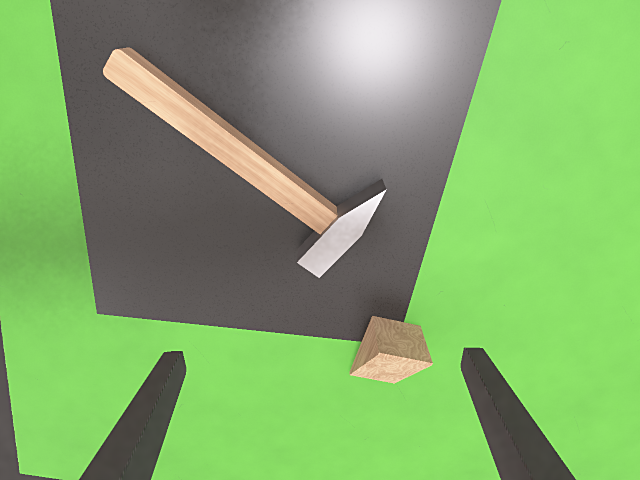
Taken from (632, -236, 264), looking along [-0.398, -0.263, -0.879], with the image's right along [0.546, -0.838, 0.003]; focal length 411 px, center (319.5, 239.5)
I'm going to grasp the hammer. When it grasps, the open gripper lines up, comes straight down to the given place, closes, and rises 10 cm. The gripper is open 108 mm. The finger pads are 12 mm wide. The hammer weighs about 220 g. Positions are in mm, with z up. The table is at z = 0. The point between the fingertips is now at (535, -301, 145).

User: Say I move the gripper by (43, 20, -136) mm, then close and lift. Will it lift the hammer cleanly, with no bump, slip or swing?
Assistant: No

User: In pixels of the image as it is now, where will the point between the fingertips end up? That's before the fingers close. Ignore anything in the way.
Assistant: (332, 143)
